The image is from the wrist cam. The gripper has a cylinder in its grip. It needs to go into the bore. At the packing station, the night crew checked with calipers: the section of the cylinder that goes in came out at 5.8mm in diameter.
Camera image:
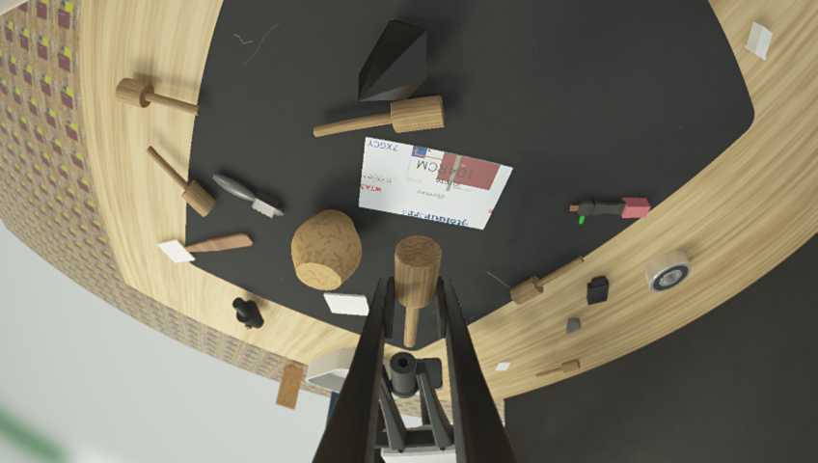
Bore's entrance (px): (403, 362)
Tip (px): (409, 342)
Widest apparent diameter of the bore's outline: 11 px
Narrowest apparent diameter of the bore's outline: 9 px
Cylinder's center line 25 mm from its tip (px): (412, 317)
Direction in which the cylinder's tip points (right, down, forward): [-0.05, 0.73, 0.68]
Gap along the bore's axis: 22.7 mm
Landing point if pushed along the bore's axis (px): (410, 363)
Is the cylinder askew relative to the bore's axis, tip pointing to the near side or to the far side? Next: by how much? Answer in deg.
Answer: 6° to the far side
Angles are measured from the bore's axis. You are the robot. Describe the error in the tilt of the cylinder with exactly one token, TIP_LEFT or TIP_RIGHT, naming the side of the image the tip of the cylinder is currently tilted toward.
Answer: TIP_LEFT
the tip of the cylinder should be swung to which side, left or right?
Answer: right
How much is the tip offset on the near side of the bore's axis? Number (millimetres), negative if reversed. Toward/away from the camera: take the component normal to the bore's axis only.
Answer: 1.2
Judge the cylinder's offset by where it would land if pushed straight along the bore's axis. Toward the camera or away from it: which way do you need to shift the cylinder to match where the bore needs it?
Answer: Away
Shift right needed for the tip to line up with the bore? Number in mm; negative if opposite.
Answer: -4.0
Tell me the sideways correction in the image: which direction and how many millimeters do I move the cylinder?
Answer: Left, 4.0 mm
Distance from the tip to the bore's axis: 4.1 mm
